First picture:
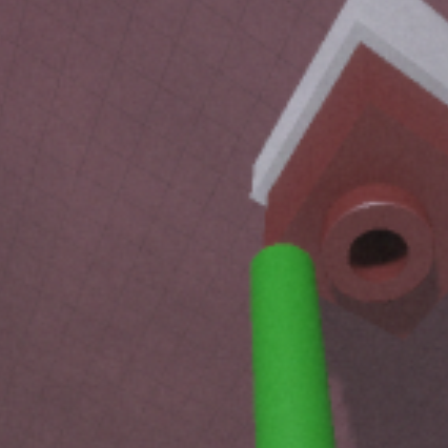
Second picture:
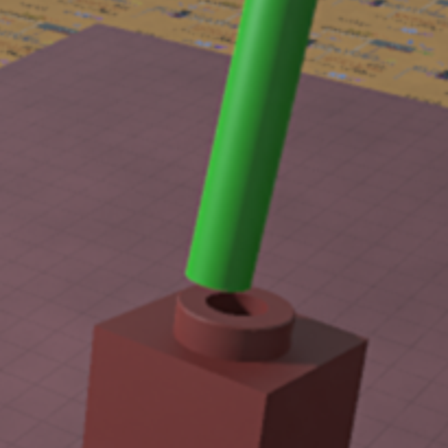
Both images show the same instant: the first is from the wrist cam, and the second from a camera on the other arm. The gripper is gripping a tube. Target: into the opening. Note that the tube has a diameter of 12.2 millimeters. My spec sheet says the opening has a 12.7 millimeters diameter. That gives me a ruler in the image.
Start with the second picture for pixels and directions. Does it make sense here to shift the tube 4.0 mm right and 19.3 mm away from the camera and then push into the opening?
No. Tilt the tube's rear end 5.0 deg left and 3.9 deg toward the camera, pivoting on its tip. Then make that move, and slide it straight in.
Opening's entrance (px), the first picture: (378, 256)
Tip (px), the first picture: (282, 271)
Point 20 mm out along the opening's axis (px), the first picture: (386, 316)
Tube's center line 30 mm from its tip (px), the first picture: (291, 390)
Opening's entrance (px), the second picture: (236, 304)
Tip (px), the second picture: (218, 279)
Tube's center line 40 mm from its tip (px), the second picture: (267, 63)
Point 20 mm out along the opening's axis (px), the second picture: (249, 208)
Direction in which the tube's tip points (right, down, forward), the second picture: [-0.20, 0.92, 0.34]
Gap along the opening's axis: 11.8 mm
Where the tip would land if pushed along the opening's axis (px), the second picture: (211, 338)
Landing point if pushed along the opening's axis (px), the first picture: (284, 237)
